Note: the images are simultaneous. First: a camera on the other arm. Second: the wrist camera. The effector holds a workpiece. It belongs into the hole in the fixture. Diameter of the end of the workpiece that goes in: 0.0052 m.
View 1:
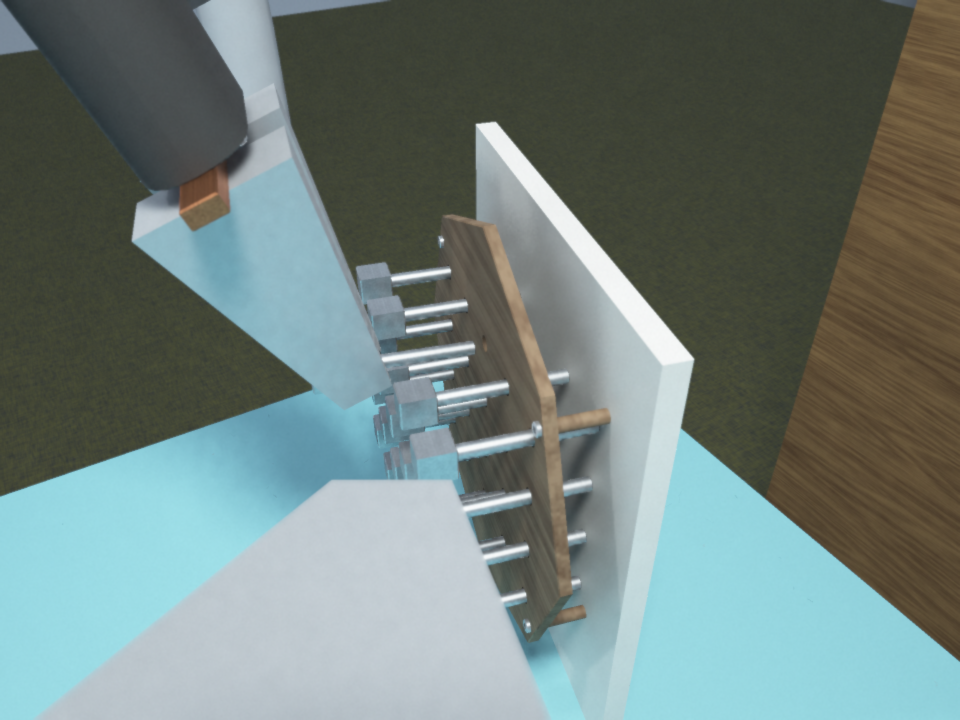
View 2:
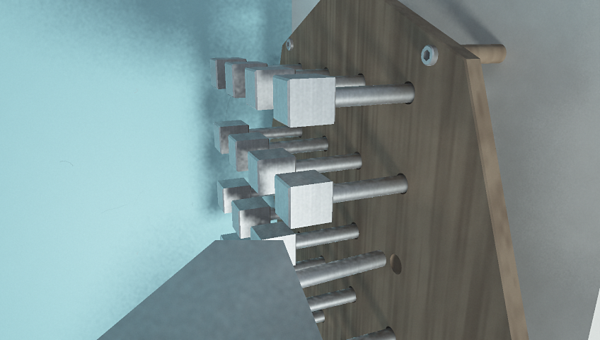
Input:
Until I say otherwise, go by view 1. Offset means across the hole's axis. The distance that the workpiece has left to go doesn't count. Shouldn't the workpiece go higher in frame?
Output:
Yes

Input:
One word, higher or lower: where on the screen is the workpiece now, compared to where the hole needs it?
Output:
lower

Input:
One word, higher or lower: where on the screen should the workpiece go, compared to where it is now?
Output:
higher

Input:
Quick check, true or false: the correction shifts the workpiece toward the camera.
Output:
True

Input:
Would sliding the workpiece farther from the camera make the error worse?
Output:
Yes

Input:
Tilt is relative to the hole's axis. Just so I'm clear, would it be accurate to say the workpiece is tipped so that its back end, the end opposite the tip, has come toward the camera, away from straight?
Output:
Yes

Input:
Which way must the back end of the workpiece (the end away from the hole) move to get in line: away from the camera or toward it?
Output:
Away from the camera
